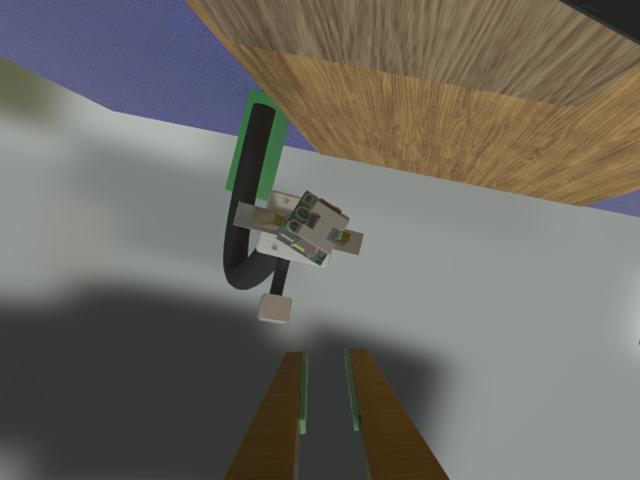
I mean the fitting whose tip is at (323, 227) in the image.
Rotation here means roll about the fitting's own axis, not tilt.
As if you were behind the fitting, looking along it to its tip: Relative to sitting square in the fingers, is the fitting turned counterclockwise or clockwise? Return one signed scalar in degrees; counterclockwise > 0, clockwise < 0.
18
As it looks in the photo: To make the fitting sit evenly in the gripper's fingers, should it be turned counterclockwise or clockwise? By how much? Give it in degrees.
Counterclockwise, 18°
